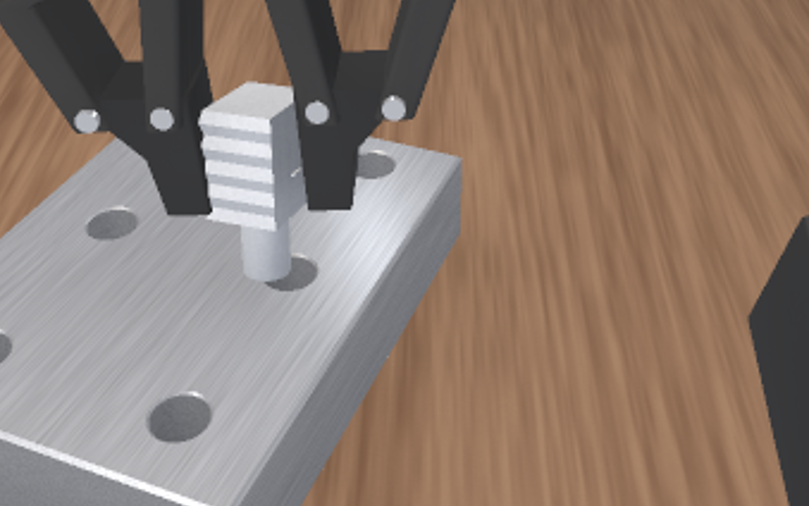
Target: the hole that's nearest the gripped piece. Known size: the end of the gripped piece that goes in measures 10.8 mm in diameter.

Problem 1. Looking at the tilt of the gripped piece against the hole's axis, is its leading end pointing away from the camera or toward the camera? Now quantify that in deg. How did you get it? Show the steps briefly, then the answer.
Leading end at (267, 270)
30 mm back along its center line: (260, 148)
If it were straight, that would be at (254, 162)
The difference has a component of 16.2 px away from the camera
At about 2.64 px/mm, that's 16.2 / 2.64 = 6.1 mm
Its top leans asin(6.1 / 30) = 12° that way, so its leading end points toward the camera
=> 12 deg toward

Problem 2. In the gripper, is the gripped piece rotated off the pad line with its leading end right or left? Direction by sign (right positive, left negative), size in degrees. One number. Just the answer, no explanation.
-4

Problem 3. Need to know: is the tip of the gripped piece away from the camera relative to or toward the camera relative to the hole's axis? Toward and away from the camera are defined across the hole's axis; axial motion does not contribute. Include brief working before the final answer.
Leading end at (267, 270), hole at (289, 271)
Gap along the axis ≈ 3.1 mm
Pushed straight in, it lands at (268, 280)
Its miss has a component of 6.1 px toward the camera
Scale that way ≈ 2.83 px/mm
Offset = 6.1 / 2.83 = 2.2 mm
=> Toward

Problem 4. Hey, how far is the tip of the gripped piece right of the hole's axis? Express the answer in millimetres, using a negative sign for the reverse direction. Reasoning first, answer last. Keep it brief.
Leading end at (267, 270), hole at (289, 271)
Gap along the axis ≈ 3.1 mm
Pushed straight in, it lands at (268, 280)
Its miss has a component of 21.8 px left
Scale that way ≈ 4.37 px/mm
Offset = 21.8 / 4.37 = 5.0 mm
=> -5.0

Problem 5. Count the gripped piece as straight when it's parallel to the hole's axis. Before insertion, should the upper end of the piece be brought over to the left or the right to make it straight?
left

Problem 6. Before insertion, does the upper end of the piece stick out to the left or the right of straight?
right
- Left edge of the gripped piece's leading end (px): (244, 272)
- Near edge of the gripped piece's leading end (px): (268, 281)
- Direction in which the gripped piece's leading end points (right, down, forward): [-0.02, 0.90, 0.44]
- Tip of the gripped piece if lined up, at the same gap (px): (288, 261)
